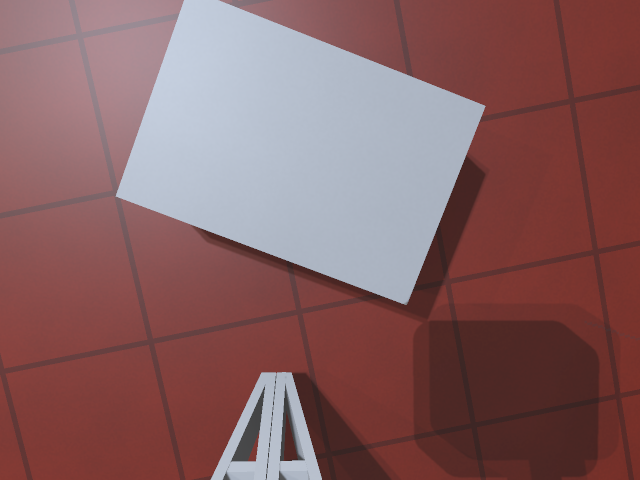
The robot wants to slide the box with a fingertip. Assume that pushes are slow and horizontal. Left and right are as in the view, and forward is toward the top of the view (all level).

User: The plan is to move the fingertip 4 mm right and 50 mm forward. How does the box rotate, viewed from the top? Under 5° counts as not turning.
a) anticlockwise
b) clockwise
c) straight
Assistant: c

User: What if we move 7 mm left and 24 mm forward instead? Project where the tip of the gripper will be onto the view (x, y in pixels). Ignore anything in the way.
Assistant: (251, 298)

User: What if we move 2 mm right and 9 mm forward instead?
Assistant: (283, 351)

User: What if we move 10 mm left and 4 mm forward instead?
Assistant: (239, 372)

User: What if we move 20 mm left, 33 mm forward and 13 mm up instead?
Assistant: (189, 274)

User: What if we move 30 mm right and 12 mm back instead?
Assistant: (383, 426)

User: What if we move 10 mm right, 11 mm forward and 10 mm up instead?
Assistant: (314, 359)

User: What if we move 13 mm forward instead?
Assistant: (276, 339)
